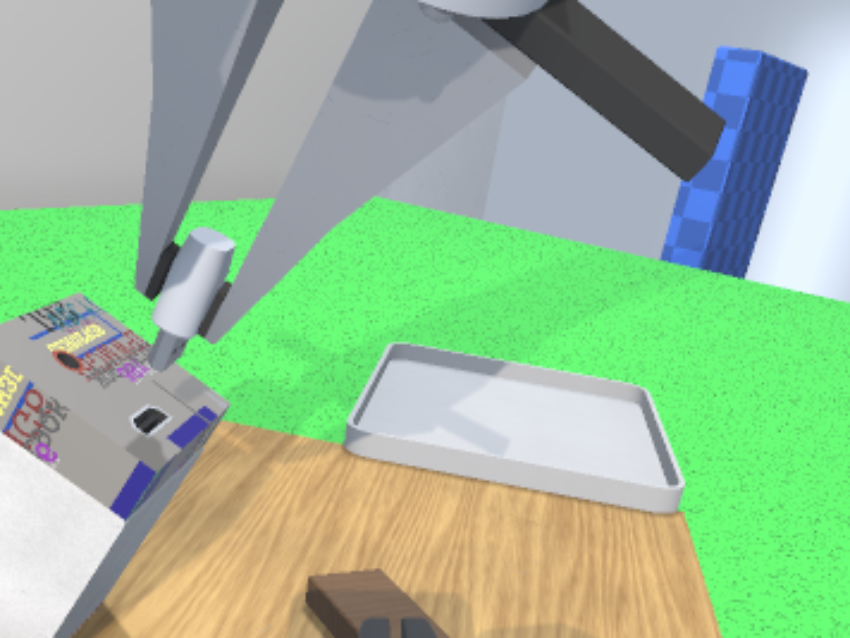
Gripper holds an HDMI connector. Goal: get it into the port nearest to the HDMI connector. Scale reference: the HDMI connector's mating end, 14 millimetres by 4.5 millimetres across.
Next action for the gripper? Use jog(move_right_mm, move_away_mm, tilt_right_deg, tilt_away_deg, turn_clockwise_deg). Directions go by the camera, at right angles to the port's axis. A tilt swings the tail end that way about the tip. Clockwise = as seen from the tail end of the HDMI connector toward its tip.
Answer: jog(4.3, 2.8, 8, -1, 3)
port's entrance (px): (149, 419)
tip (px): (163, 360)
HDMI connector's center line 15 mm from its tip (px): (188, 299)
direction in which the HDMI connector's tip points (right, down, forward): [-0.44, 0.78, 0.45]
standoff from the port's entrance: 15.7 mm
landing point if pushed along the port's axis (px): (130, 414)
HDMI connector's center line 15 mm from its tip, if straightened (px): (196, 305)
